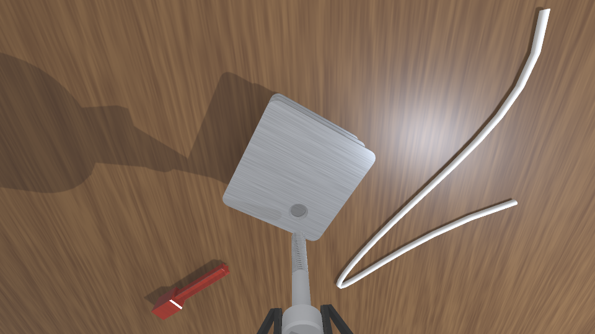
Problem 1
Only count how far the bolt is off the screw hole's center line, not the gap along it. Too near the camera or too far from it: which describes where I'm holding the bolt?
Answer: Too far from it.
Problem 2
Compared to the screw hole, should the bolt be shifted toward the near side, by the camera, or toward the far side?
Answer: Toward the near side, 5.6 mm.
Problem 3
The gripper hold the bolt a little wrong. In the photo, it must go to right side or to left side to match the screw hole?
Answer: Right side
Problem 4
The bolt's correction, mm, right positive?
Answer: 1.1 mm
